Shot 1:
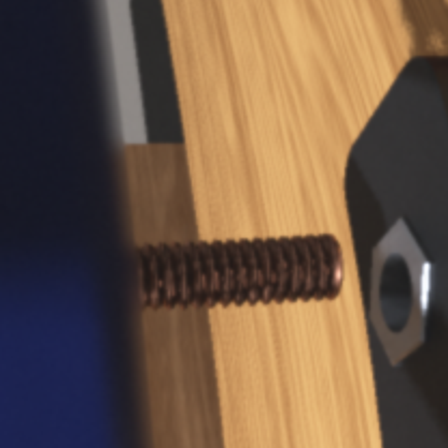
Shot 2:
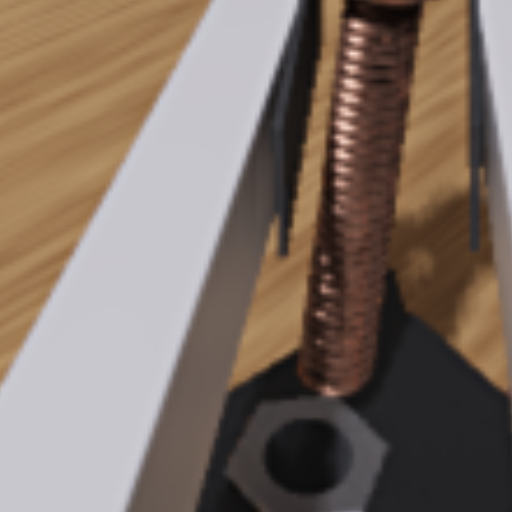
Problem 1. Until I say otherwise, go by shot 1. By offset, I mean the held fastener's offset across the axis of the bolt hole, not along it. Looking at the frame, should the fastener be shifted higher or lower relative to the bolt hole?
Lower
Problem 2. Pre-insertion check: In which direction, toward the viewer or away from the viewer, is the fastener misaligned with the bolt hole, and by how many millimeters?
Away from the viewer, 5 mm
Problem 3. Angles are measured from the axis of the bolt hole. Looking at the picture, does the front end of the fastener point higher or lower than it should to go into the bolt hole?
higher
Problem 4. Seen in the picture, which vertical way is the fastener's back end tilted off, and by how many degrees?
Down, 2°
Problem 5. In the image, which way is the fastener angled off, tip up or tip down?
Tip up
